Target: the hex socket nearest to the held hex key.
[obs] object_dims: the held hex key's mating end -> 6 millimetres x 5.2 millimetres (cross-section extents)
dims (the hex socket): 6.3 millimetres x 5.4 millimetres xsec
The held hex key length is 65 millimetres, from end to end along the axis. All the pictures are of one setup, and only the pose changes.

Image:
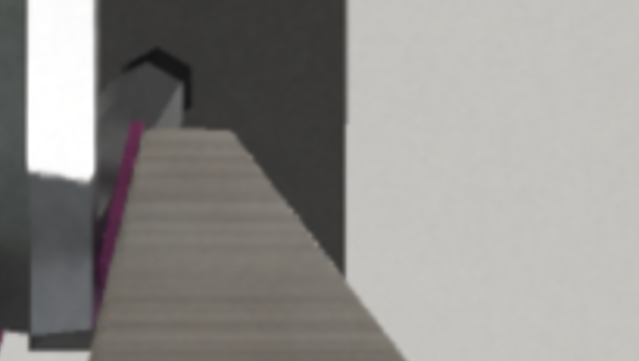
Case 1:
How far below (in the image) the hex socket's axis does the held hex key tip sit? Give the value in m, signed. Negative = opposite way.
0.0000

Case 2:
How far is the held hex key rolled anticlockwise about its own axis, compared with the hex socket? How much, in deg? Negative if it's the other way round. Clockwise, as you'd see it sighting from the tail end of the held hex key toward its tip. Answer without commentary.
0
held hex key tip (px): [146, 102]

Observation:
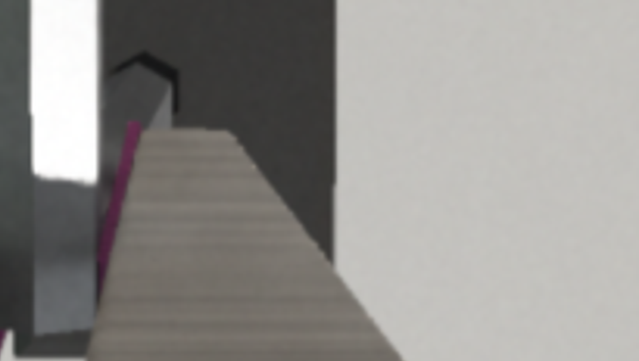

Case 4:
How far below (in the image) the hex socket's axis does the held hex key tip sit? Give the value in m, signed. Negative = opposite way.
0.0000

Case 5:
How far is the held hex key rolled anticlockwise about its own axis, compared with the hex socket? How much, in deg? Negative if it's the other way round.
0
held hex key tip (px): [136, 103]

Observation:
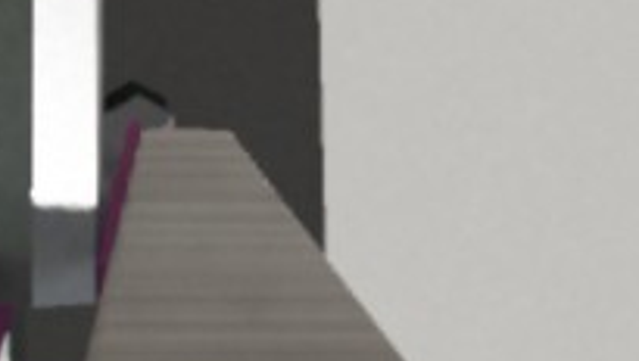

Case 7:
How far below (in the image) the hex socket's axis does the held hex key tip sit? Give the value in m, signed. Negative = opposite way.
+0.0005

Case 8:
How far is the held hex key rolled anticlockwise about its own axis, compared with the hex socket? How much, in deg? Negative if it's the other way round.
-2
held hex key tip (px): [138, 135]

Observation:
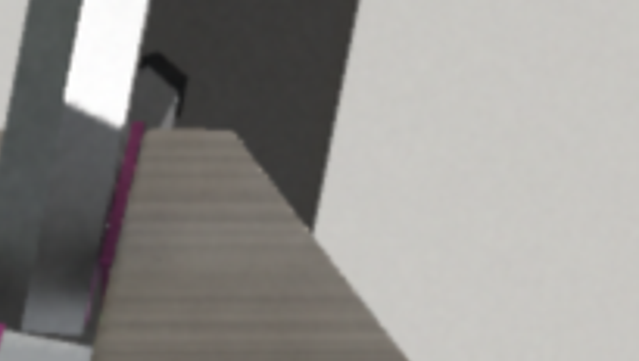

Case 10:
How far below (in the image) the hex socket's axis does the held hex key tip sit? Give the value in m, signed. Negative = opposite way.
0.0000

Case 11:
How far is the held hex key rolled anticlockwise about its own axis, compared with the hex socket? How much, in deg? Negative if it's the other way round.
0
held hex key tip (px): [140, 105]

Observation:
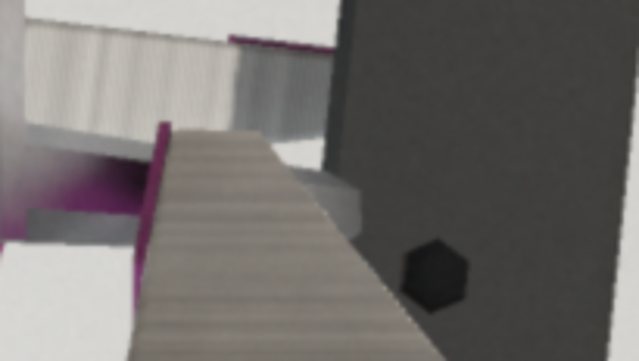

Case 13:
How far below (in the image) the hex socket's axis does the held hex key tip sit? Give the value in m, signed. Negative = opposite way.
-0.0061

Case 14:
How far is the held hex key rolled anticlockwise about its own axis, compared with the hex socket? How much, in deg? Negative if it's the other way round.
+8
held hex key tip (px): [327, 212]

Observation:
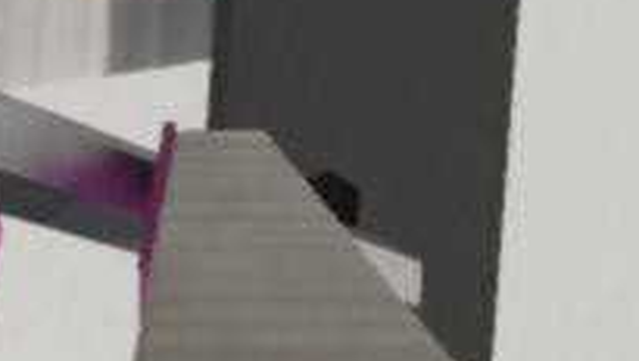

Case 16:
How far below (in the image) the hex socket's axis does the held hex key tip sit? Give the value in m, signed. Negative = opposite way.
+0.0016

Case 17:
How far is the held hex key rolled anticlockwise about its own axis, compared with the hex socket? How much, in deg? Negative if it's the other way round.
+4
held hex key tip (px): [387, 284]

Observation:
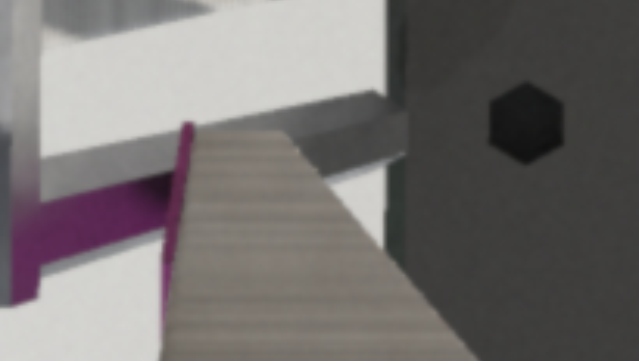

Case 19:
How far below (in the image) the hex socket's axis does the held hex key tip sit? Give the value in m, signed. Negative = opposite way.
+0.0003

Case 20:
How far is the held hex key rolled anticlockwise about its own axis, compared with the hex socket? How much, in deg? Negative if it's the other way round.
0
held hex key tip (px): [374, 130]

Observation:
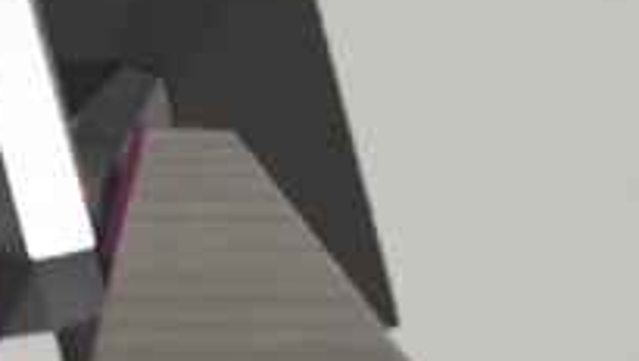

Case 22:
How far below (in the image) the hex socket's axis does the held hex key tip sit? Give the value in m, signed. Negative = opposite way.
0.0000

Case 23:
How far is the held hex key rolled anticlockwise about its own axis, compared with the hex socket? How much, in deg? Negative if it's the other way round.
0
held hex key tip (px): [133, 103]
